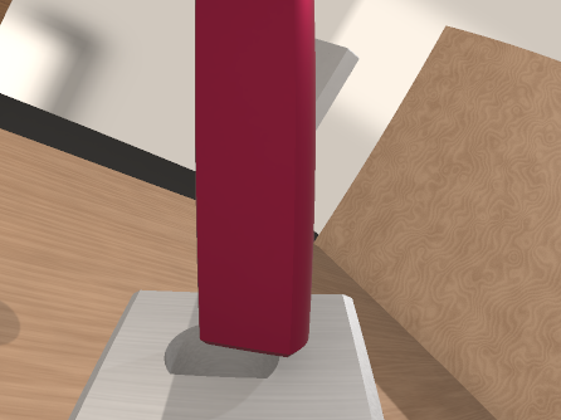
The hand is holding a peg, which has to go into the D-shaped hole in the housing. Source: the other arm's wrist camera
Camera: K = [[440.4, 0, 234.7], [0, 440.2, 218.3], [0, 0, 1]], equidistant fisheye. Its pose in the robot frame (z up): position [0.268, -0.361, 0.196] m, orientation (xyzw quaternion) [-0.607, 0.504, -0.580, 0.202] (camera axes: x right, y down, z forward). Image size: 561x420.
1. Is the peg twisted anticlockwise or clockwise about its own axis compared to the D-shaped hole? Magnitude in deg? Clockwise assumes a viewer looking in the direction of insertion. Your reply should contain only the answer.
Clockwise, 17°

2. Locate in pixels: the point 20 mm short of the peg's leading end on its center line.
[255, 184]

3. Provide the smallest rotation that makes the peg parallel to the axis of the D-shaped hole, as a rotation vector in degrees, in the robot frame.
[-3, -9, 6]

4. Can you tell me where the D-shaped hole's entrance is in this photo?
[221, 353]

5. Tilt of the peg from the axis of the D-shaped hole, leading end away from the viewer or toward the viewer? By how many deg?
Toward, 11°

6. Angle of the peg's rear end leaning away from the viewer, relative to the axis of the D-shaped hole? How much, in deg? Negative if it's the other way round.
+11

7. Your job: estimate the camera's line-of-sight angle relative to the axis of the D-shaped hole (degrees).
51°

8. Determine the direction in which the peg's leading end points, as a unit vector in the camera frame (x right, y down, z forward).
[0.00, 0.98, 0.18]

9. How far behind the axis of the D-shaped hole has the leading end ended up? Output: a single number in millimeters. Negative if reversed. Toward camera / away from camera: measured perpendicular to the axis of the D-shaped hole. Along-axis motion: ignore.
-0.4

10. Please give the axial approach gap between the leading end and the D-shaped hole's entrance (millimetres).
2.4 mm

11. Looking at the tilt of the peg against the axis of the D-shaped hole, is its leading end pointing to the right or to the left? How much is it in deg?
Left, 1°

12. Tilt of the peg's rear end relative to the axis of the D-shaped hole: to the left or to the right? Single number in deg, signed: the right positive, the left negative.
+1

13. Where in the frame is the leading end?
[254, 340]

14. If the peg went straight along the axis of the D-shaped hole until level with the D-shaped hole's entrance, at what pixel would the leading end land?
[254, 354]

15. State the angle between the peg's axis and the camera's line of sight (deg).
64°

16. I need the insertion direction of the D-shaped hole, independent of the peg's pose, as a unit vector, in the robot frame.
[-0.02, -0.53, -0.85]
